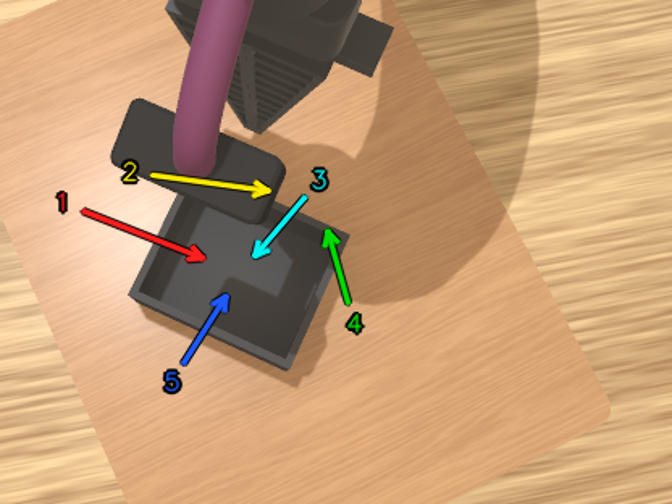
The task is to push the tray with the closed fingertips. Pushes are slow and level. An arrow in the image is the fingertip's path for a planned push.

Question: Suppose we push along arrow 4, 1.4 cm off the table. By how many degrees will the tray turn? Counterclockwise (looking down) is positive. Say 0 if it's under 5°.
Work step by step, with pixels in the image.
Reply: The push goes from (348, 302) to (327, 231).
In the image, it goes mostly up.
The center of mass is at (240, 271).
The push's line passes right of the center of mass.
Pushing up, right of the center of mass, turns it counterclockwise.
Answer: 21
